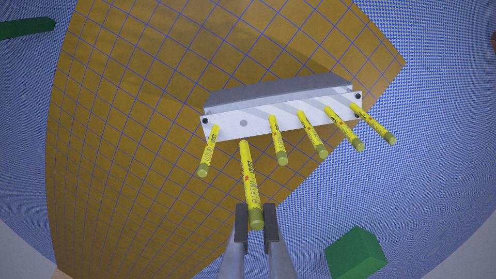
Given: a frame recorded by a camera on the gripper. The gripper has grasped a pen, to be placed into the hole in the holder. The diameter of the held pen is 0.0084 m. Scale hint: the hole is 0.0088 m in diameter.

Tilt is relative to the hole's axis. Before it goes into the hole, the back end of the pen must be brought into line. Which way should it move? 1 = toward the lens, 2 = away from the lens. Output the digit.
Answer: 2
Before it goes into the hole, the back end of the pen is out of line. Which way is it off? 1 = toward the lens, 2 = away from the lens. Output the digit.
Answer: 1
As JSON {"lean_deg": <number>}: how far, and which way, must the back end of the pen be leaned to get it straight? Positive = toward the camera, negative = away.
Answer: {"lean_deg": -4}
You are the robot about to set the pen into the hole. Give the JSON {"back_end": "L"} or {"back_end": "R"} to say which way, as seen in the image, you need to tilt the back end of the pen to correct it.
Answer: {"back_end": "L"}
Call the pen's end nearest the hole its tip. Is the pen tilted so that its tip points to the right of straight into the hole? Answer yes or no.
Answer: no
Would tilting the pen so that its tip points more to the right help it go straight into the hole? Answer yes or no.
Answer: yes
